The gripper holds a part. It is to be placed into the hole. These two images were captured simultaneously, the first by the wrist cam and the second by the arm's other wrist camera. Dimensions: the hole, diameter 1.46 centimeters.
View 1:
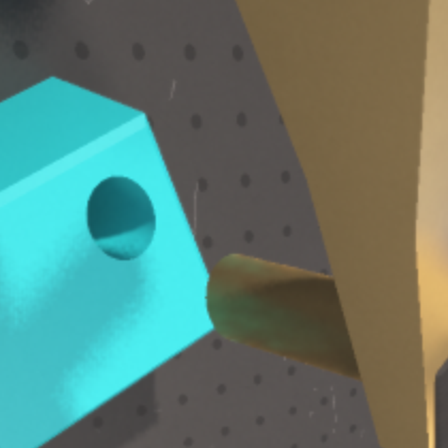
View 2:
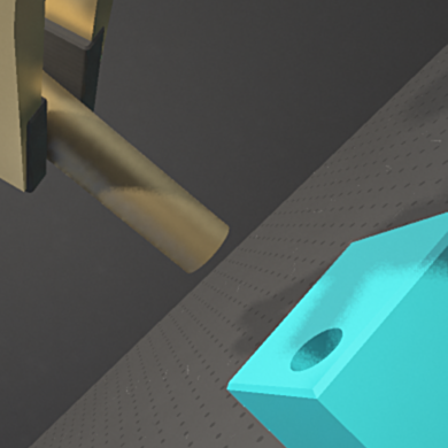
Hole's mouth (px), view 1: (122, 219)
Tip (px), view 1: (237, 298)
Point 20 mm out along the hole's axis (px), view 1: (181, 249)
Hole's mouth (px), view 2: (315, 349)
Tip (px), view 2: (206, 249)
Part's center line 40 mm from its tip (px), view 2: (78, 143)
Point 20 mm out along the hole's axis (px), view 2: (258, 292)
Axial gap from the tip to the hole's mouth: 35.3 mm
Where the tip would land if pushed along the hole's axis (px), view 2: (306, 348)
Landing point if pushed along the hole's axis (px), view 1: (130, 242)
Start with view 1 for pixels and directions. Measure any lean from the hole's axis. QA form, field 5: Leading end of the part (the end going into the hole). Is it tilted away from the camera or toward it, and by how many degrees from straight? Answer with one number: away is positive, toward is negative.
-2°
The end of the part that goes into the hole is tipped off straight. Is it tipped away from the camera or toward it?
toward
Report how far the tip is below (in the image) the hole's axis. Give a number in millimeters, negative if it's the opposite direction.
+3.1
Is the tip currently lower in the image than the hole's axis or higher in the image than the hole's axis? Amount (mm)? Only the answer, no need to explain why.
Lower, 3.1 mm
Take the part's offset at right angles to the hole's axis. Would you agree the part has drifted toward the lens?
No
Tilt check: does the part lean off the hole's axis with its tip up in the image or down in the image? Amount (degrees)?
Down, 8 degrees
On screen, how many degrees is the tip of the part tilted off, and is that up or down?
8°, down
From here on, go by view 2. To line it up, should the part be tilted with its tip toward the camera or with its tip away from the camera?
Tilt it 7° with its tip toward the camera.
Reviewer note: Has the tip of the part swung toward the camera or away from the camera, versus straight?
The tip has swung 7° away from the camera.
